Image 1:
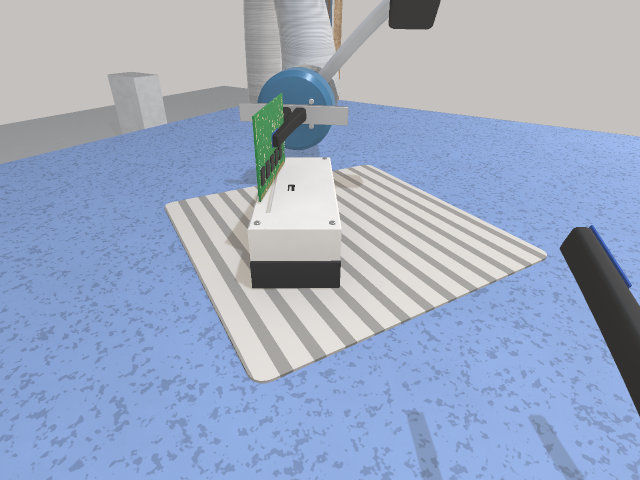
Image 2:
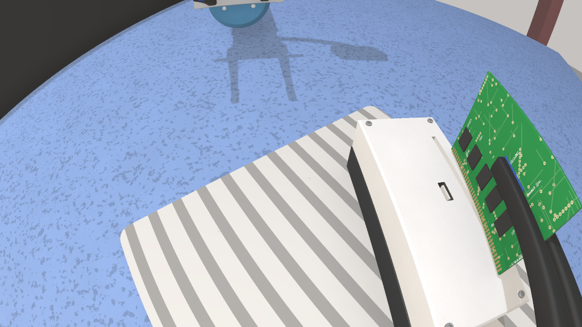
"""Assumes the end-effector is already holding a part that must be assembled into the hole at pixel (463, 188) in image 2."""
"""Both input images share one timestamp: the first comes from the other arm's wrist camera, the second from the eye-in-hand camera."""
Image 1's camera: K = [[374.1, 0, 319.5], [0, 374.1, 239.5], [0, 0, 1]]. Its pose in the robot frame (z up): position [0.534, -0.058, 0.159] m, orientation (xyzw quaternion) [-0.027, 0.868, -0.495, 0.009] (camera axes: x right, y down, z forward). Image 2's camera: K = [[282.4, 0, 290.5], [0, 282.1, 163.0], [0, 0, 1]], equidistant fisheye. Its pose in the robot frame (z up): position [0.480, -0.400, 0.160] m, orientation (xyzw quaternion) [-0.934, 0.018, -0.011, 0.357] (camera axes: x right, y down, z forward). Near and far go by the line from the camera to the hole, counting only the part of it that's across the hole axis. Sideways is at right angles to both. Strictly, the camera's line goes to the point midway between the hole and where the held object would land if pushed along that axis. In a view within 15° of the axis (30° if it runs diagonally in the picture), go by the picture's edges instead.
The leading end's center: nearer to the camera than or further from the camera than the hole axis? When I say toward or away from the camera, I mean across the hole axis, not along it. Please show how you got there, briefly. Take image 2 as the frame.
Image 2: leading end at (475, 204), hole at (463, 188)
Image 1: leading end at (273, 179), hole at (273, 187)
Let g be the gap along the axis, d the offset away from image 2's camera, and s the offset to the right in image 2
s ≈ 11.2 mm
In image 2 it looks -2.9 mm out along the axis: 0.75 g + 0.66 d - 0.03 s = -2.9
In image 1 it looks 6.4 mm out along the axis: 0.92 g - 0.16 d + 0.35 s = 6.4
Solving: g = 1.7 mm, d = -5.8 mm
Answer: Nearer

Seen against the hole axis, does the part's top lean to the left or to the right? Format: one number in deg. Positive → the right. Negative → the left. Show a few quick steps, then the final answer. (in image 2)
Leading end at (475, 204)
50 mm back along its center line: (524, 137)
If it were straight, that would be at (524, 137)
The difference has a component of 0.0 px to the right
At about 2.16 px/mm, that's 0.0 / 2.16 = 0.0 mm
Its top leans asin(0.0 / 50) = 0° that way
Answer: 0

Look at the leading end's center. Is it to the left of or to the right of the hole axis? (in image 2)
Right

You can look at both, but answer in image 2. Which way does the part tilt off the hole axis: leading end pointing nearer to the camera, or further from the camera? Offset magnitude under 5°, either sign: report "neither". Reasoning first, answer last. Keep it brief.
If it were straight, the part would be seen about 48° from end-on
It's seen about 48° from end-on
Its top leans 48 - 48 = 0°
Answer: neither

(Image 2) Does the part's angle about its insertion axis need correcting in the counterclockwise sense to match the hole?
Yes.

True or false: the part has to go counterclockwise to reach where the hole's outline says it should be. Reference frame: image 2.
True.
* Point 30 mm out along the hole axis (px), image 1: (270, 149)
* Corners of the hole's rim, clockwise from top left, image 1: (275, 168), (278, 168), (270, 212), (265, 212)
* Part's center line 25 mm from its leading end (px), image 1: (271, 148)
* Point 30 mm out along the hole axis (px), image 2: (488, 151)
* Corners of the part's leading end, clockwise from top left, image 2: (452, 151), (454, 151), (499, 271), (497, 271)
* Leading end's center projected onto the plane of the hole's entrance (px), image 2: (474, 205)
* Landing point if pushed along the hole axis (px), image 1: (273, 181)
